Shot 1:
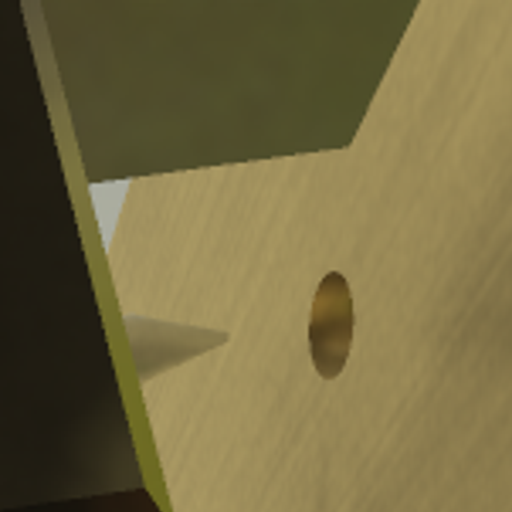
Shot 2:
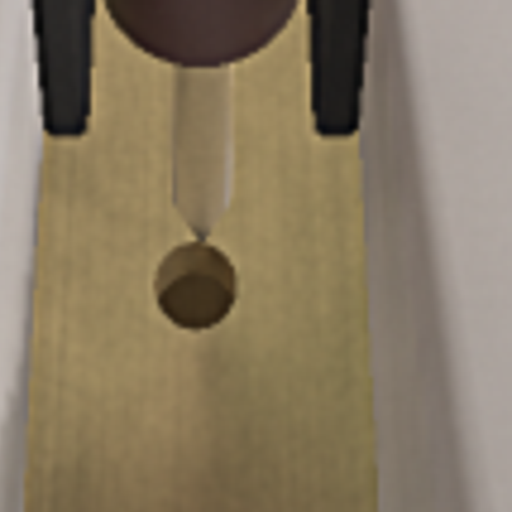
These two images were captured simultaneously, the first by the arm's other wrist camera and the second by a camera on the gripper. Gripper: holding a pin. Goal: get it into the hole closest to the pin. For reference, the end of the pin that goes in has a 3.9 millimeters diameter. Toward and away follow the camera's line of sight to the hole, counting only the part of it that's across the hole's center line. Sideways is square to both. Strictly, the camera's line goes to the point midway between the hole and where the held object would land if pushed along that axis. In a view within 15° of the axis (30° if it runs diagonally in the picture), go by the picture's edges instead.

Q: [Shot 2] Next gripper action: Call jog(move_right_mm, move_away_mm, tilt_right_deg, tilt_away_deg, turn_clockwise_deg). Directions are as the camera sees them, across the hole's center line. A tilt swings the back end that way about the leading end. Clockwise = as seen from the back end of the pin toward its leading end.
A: jog(-0.4, -0.1, 0, 0, 0)
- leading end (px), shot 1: (227, 337)
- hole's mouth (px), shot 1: (330, 326)
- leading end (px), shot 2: (201, 237)
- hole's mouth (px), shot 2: (195, 285)
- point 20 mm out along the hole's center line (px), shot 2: (195, 126)
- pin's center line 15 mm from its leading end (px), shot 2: (201, 114)
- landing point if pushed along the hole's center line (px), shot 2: (201, 284)
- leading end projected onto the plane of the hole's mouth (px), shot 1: (328, 321)
